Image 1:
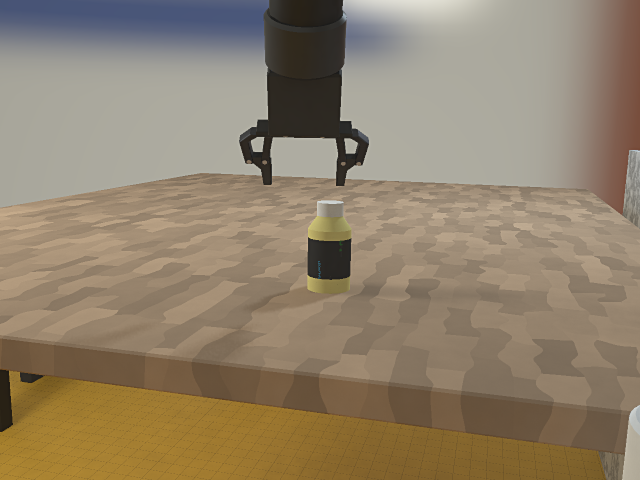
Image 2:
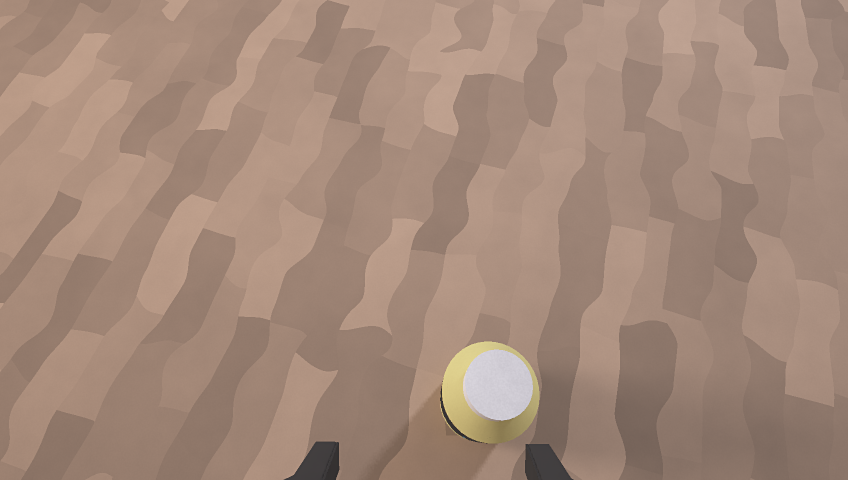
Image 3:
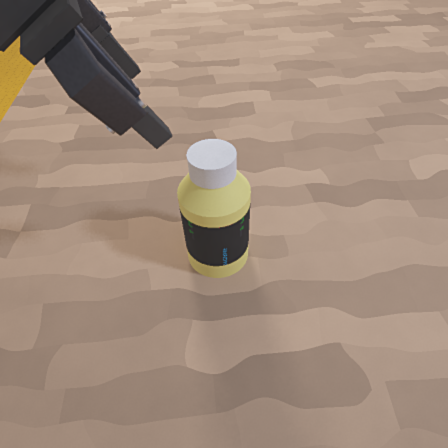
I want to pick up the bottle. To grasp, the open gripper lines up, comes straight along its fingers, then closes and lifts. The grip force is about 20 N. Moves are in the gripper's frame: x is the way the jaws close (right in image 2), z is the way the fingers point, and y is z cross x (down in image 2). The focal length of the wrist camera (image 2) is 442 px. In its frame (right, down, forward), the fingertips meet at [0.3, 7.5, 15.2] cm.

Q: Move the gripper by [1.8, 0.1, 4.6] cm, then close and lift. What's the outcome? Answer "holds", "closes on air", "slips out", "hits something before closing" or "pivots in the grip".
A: holds
